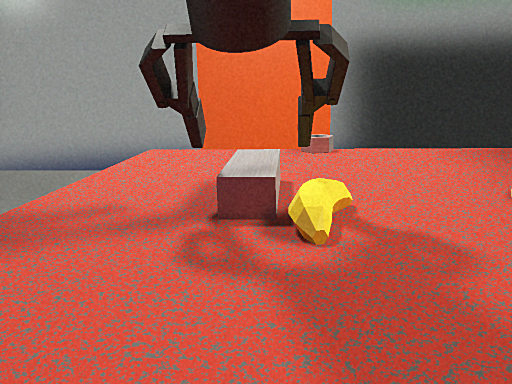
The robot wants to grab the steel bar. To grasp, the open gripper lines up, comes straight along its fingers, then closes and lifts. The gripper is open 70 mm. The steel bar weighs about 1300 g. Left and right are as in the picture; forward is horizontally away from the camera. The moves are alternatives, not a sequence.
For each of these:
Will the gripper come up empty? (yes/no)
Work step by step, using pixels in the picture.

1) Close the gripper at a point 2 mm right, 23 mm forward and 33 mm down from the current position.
Open fingertips: (211, 174) and (297, 174)
Their height above the table: 20 mm
Way in: clear.
The fingers overlap it by 20 mm from their tips.
Width at the pads: 40 mm
Once gripped, the pads press on it head-on.
Weight: about 1300 g
Center of mass: (253, 178)
The pads can hold that.
Answer: no

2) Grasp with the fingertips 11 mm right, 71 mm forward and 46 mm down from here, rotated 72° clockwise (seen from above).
Open fingertips: (255, 171) and (275, 185)
Their height above the table: 7 mm
Way in: a finger hits the steel bar at (243, 162).
Answer: yes

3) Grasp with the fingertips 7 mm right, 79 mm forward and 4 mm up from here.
Open fingertips: (221, 123) and (297, 122)
Their height above the table: 56 mm
Way in: clear.
Between the pads: nothing. They close 25 mm short of it.
Answer: yes
